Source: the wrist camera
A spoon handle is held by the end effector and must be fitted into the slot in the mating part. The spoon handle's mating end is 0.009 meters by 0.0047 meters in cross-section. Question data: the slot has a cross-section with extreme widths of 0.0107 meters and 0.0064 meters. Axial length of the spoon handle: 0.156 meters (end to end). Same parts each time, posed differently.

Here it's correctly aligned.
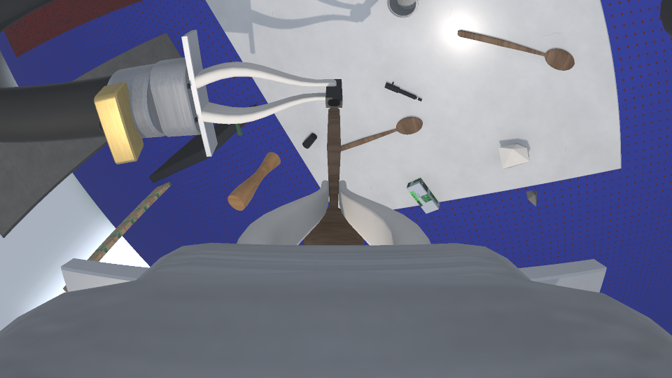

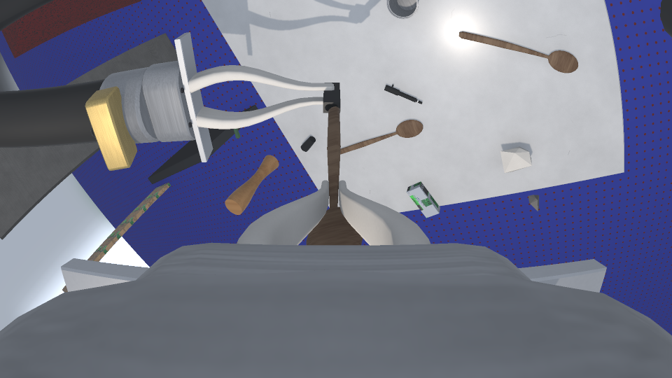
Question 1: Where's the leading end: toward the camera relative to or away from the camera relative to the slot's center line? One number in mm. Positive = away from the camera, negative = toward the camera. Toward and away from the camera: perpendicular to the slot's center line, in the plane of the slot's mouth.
+0.5
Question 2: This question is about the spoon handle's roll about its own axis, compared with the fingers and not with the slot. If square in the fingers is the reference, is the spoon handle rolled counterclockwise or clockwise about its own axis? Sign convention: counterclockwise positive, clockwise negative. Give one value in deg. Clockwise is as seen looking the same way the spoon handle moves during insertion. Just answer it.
+19
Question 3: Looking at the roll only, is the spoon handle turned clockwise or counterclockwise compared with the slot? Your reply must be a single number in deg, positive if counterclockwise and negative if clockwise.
+19
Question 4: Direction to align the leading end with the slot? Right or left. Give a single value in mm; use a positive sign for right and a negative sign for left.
-1.8
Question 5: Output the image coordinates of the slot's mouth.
[331, 107]
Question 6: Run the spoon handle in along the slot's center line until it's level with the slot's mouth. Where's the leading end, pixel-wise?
[334, 108]

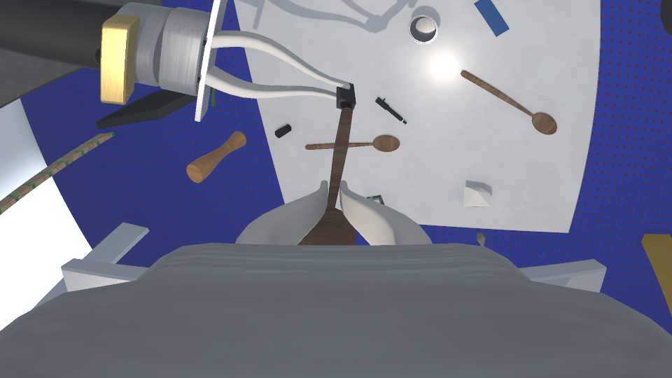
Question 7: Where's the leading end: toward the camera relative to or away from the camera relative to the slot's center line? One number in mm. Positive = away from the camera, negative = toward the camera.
-1.5
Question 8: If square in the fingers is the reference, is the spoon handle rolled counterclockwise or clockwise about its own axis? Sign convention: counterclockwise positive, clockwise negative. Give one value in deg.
0
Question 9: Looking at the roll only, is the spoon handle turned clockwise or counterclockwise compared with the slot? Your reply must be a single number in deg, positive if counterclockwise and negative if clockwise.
+19
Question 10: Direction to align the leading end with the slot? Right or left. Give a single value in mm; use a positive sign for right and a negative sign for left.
-0.7
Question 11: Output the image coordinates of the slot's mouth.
[346, 105]
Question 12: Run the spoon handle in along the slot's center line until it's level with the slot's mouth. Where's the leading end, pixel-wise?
[346, 103]

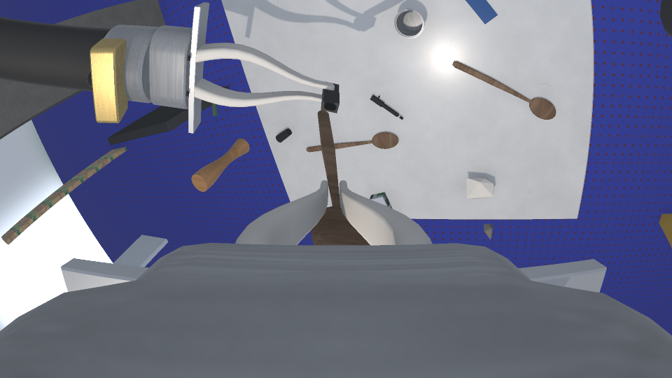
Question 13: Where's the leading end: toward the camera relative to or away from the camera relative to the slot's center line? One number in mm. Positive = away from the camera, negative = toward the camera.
-1.2
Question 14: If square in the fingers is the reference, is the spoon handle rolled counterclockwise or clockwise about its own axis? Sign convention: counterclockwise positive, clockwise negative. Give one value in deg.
-15
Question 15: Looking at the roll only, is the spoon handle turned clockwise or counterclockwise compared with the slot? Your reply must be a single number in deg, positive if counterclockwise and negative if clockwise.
-1
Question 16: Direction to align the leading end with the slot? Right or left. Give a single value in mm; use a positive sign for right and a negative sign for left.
+5.7
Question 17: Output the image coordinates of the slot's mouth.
[330, 106]
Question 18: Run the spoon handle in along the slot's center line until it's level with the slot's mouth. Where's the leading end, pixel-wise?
[323, 105]

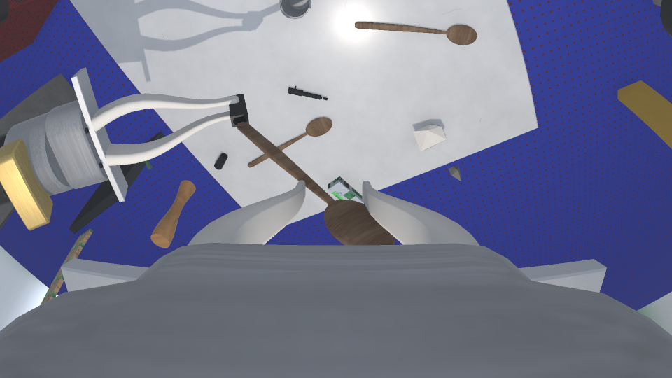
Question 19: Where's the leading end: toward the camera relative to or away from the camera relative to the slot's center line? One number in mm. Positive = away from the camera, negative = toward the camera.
+1.6
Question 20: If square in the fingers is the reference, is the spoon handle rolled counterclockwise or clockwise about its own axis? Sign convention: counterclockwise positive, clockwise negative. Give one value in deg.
0
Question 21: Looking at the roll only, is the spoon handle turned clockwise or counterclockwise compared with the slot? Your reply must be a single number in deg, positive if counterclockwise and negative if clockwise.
0
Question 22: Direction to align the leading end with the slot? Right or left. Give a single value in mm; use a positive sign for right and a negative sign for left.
0.0
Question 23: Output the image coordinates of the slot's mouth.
[239, 120]
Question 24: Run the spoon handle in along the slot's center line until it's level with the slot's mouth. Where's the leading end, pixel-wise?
[240, 122]

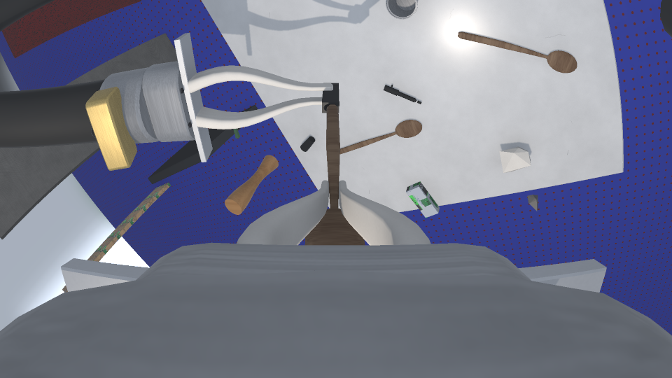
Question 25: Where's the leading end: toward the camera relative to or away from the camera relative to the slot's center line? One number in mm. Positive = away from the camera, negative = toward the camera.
-2.1
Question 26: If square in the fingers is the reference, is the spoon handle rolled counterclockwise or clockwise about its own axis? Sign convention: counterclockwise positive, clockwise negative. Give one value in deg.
0
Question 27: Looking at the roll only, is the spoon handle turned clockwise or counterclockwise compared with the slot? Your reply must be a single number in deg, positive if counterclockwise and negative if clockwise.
0
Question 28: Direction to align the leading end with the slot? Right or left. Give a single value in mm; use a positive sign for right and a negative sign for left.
-1.5
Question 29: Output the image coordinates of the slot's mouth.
[330, 107]
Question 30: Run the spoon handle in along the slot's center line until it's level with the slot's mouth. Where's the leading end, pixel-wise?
[332, 105]

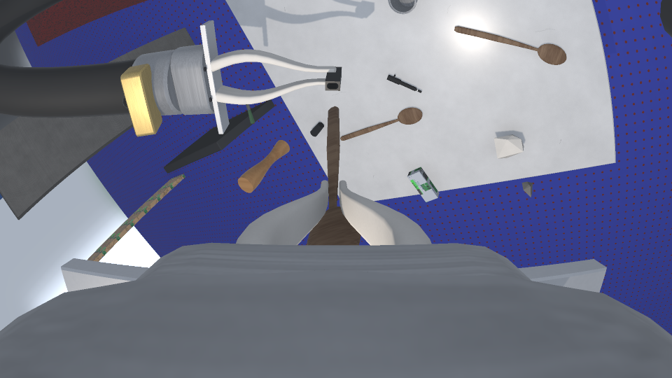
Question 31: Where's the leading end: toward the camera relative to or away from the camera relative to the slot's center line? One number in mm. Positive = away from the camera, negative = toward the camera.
-1.1
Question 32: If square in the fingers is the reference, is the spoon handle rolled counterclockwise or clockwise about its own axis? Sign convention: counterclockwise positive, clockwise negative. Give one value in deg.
+25
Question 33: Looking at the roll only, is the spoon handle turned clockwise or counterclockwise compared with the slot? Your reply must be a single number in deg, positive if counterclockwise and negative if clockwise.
+25
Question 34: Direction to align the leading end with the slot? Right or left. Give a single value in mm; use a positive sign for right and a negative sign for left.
-3.5
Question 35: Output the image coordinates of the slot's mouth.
[332, 86]
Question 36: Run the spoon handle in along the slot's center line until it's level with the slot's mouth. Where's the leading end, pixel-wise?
[336, 85]

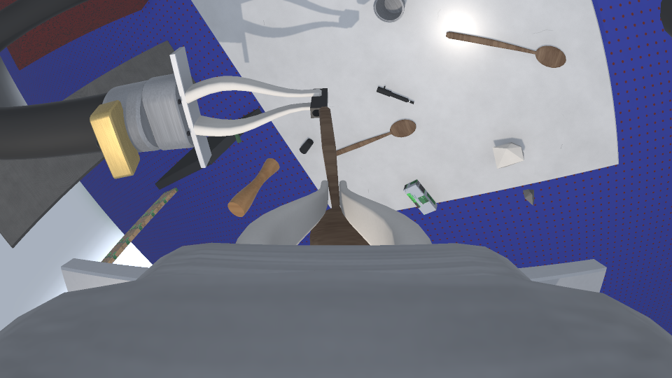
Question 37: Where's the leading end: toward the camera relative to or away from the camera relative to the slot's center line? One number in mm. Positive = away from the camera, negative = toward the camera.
-10.7
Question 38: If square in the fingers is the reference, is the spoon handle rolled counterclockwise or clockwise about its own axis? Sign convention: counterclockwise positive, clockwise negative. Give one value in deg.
0
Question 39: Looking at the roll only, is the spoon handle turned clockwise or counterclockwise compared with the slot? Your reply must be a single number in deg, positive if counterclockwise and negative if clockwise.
-2
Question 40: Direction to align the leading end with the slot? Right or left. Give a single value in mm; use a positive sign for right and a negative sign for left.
-4.3
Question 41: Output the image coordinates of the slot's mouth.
[318, 112]
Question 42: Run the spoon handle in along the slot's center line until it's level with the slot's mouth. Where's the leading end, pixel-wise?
[324, 101]
